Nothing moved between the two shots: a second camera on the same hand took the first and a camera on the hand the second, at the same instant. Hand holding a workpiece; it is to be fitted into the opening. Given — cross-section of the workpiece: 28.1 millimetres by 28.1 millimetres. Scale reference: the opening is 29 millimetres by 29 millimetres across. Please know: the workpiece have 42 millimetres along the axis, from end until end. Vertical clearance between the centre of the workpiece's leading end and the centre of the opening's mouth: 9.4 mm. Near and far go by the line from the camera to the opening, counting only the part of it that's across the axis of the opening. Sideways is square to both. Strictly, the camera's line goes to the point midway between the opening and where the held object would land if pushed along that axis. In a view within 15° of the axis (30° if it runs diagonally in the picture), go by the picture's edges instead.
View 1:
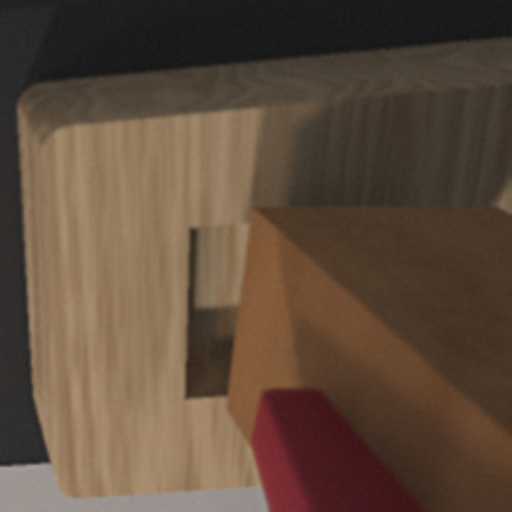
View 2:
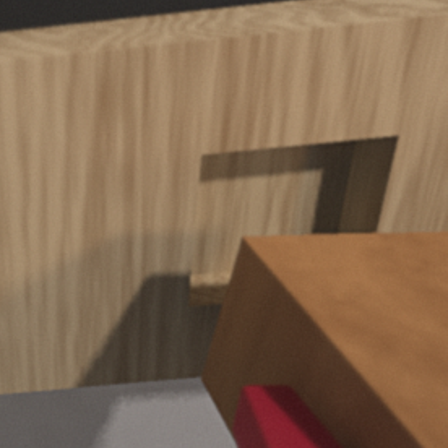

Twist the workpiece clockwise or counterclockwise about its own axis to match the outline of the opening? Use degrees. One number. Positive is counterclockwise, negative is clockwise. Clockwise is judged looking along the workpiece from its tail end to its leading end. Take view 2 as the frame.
5.4

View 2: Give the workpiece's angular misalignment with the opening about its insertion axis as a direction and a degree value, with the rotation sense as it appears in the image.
clockwise 5.4 deg

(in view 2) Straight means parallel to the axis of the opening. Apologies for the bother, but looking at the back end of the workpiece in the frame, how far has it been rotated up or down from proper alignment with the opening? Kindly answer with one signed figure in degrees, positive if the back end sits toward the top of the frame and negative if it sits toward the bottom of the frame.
-2.0°

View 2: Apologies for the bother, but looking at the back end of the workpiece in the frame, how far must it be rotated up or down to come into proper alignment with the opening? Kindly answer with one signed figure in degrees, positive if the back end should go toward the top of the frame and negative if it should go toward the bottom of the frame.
+2.0°

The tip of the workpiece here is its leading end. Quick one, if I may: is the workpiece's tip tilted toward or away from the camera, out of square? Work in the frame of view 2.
Toward
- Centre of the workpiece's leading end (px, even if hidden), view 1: (352,309)
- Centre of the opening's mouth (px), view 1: (291,309)
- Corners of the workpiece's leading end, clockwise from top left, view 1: (253,208), (486,209), (444,403), (229,401)
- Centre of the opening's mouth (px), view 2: (286,226)
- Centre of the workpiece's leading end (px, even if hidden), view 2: (312,307)
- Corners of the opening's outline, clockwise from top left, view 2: (201,154), (399,135), (363,291), (188,306)
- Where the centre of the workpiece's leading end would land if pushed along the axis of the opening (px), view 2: (273,265)
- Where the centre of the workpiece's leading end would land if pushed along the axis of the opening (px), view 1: (304,262)
